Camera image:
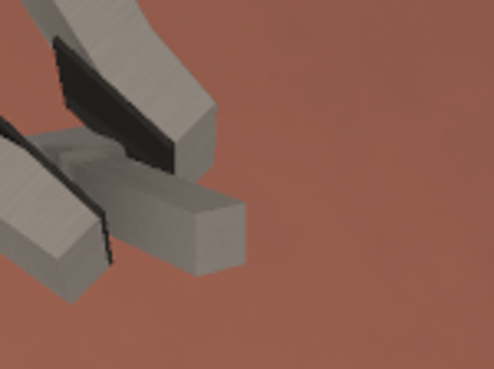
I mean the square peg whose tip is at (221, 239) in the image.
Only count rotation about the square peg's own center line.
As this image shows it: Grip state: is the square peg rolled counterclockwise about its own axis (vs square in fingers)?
No
